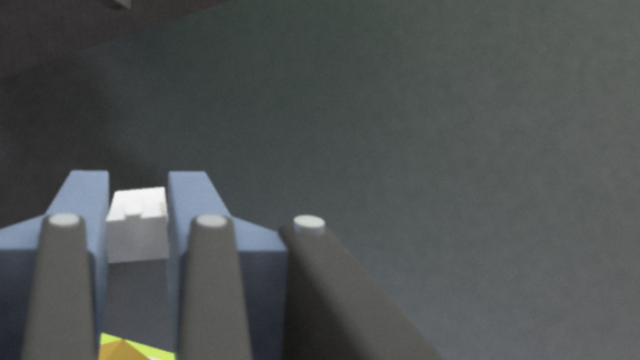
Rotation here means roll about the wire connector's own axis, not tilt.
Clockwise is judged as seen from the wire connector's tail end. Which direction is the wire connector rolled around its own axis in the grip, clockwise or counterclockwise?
Counterclockwise
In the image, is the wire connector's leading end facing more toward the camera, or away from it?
Away
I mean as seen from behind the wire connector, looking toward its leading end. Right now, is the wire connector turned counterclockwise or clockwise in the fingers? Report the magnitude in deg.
7° counterclockwise
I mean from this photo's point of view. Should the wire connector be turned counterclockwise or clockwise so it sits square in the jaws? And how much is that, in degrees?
7° clockwise
